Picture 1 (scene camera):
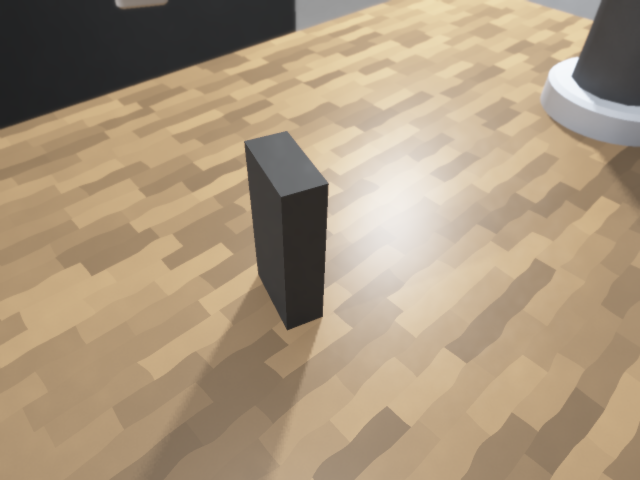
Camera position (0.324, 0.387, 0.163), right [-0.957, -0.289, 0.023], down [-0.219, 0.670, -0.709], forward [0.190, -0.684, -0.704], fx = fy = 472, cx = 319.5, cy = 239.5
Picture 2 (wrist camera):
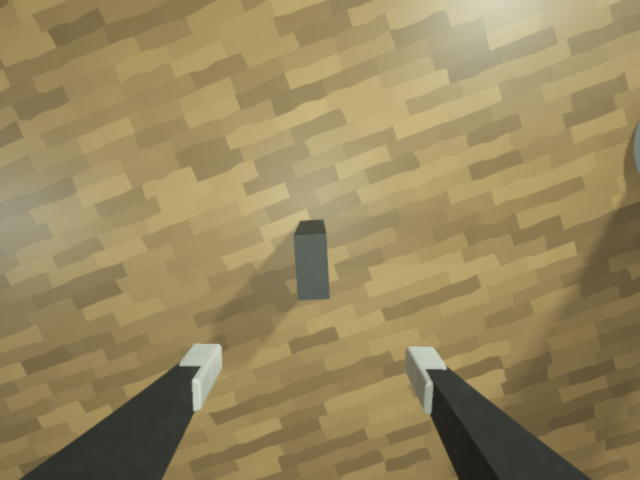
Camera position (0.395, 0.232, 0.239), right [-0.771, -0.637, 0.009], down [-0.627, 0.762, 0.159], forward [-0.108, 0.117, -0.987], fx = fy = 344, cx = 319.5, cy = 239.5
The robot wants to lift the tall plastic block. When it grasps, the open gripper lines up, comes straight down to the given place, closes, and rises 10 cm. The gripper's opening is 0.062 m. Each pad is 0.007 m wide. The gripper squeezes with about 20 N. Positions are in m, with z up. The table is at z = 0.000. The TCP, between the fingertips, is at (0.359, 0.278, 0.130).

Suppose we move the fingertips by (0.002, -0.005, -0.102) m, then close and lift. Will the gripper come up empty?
No.

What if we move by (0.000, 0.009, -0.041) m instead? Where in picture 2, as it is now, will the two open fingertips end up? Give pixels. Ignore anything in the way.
(234, 327) and (368, 329)

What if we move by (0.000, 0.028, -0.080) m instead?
(230, 323) and (337, 325)
